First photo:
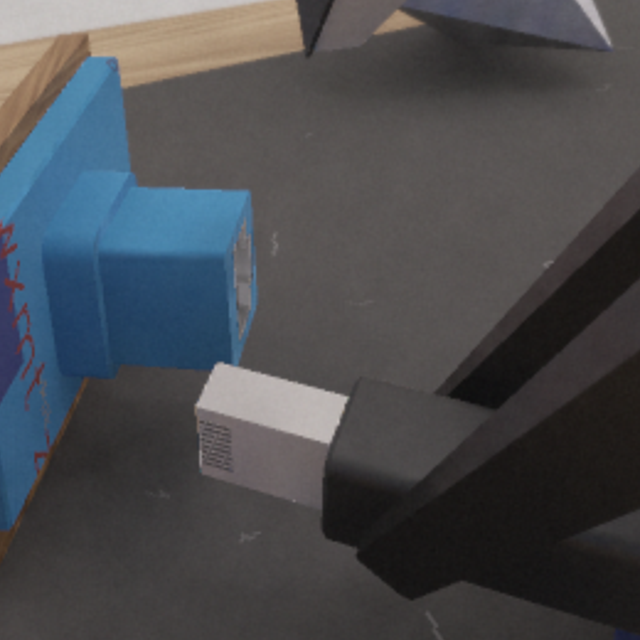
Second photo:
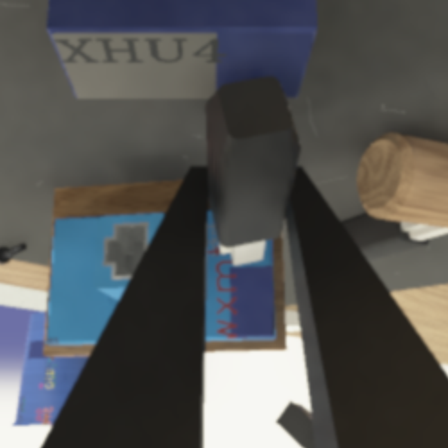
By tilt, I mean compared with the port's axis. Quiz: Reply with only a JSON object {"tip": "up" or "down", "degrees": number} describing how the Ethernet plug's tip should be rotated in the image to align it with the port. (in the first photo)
{"tip": "down", "degrees": 10}

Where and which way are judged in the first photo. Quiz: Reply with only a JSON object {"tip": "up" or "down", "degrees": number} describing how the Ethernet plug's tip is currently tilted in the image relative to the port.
{"tip": "up", "degrees": 10}

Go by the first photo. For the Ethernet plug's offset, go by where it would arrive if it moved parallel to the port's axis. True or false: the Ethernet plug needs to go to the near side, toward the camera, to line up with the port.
False

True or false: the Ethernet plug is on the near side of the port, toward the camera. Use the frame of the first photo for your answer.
True

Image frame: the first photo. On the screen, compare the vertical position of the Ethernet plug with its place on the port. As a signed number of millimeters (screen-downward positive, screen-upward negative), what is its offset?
+16.5 mm

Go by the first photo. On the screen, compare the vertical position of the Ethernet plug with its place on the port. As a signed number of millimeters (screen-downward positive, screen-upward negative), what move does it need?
-16.5 mm

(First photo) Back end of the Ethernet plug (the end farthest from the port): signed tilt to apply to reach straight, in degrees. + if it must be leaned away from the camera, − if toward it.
4°

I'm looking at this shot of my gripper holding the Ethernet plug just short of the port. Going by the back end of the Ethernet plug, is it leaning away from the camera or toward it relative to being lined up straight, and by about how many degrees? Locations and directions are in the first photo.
Toward the camera, 4°
